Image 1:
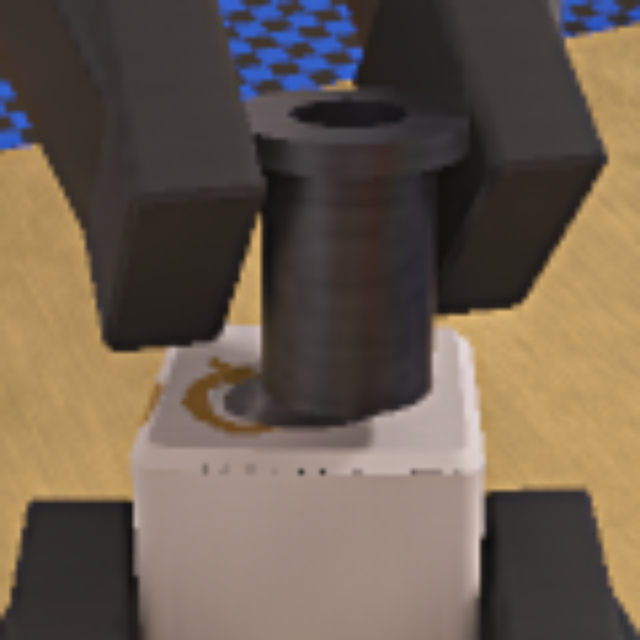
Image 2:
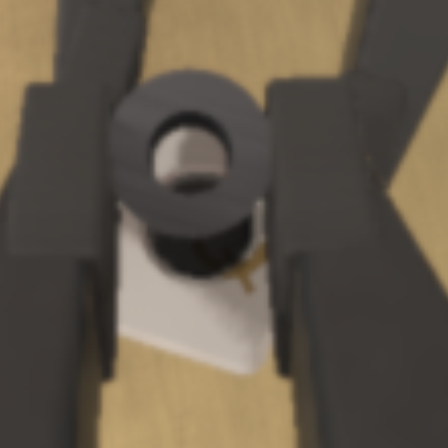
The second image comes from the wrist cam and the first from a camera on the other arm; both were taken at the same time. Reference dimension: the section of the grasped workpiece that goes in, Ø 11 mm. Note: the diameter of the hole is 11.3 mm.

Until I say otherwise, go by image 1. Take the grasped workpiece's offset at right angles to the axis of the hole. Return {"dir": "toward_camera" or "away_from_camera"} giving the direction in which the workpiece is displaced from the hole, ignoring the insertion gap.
{"dir": "toward_camera"}
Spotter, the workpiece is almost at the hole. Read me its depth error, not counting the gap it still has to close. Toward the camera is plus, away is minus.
+5.6 mm
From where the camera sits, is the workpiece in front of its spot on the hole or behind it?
in front
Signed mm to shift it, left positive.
2.7 mm
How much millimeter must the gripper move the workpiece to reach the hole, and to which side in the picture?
2.7 mm to the left
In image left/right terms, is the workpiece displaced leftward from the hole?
No
